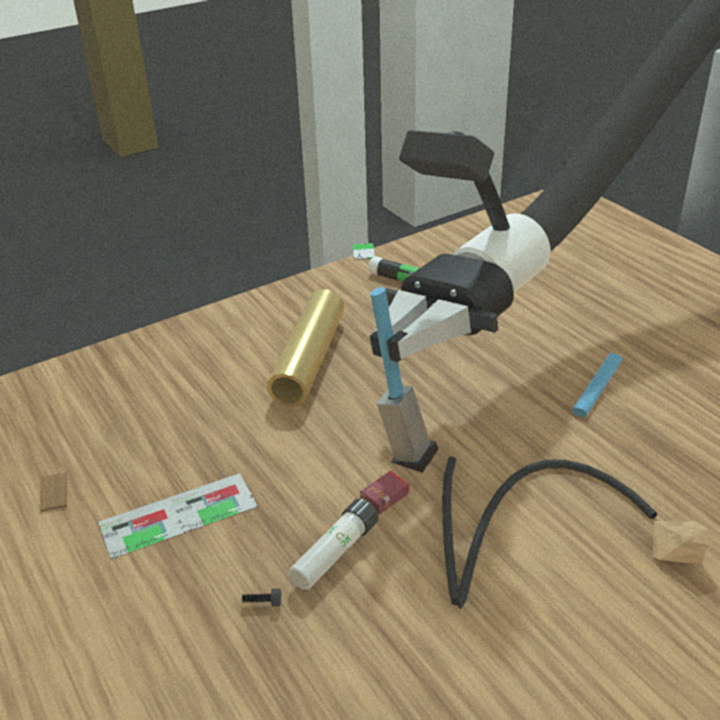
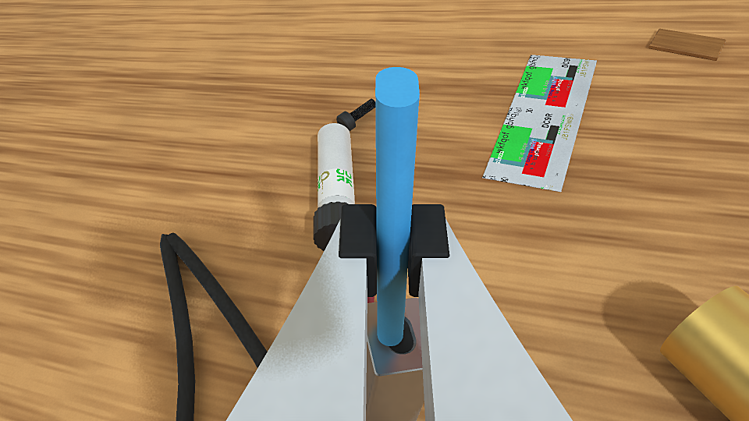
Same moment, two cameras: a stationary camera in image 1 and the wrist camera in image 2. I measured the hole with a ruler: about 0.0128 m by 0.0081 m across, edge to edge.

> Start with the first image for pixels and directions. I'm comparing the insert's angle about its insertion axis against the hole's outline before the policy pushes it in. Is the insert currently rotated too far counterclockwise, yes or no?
No.
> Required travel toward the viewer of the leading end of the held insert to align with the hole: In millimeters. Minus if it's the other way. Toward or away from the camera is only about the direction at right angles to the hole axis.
-3
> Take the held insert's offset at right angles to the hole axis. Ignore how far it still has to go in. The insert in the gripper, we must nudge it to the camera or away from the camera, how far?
Away from the camera, 3 mm.
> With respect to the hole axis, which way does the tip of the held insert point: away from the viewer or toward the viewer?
away
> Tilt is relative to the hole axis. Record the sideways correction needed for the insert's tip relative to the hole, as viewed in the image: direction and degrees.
Right, 6°
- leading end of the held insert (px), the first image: (396, 393)
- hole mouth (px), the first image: (394, 394)
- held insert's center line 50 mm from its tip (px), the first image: (385, 336)
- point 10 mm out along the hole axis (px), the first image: (391, 383)
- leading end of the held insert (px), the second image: (390, 327)
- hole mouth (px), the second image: (399, 333)
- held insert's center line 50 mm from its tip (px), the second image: (393, 219)
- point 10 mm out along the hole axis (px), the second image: (404, 315)
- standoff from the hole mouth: 2 mm
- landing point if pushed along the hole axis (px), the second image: (389, 331)
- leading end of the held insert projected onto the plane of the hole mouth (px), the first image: (397, 395)
